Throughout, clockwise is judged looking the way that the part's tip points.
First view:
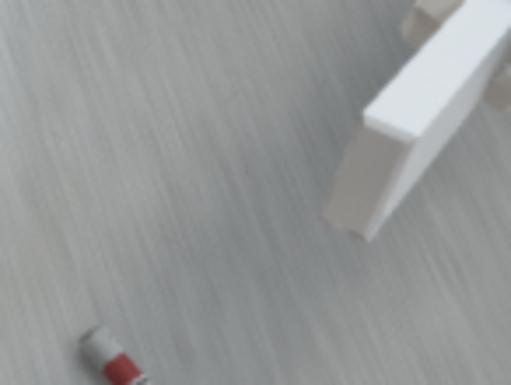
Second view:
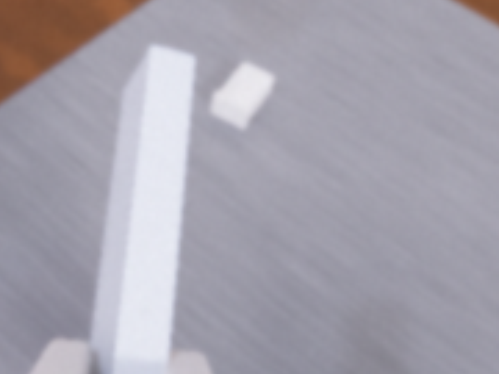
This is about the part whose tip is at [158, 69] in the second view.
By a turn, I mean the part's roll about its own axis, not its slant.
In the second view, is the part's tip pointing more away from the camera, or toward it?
Away
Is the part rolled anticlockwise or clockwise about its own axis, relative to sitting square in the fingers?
Clockwise
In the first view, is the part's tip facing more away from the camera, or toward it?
Toward
